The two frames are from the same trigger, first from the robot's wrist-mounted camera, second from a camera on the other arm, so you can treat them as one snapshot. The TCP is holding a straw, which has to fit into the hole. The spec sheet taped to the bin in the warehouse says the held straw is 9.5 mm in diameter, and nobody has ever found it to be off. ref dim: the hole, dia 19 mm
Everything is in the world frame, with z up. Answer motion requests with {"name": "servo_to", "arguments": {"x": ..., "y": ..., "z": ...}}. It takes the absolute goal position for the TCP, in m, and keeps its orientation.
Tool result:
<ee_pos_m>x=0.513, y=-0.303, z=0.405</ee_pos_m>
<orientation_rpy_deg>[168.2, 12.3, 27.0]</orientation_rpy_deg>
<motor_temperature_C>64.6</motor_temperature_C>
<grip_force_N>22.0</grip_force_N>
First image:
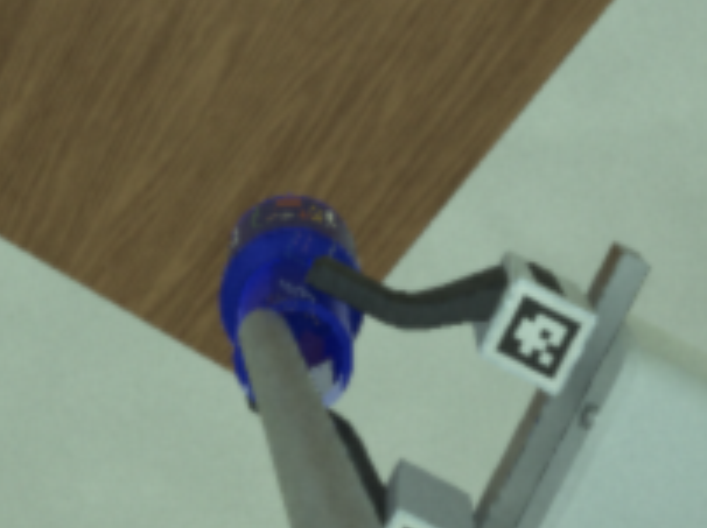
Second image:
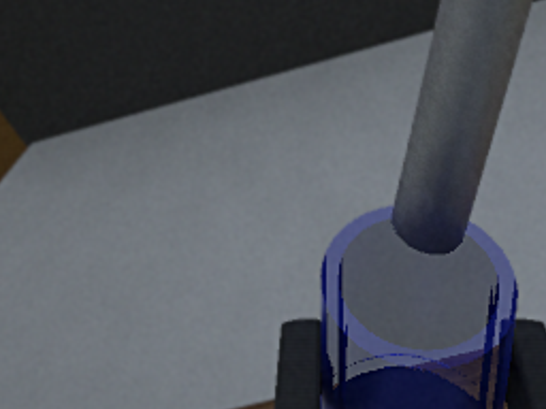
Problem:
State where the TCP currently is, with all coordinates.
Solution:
x=0.513, y=-0.303, z=0.405
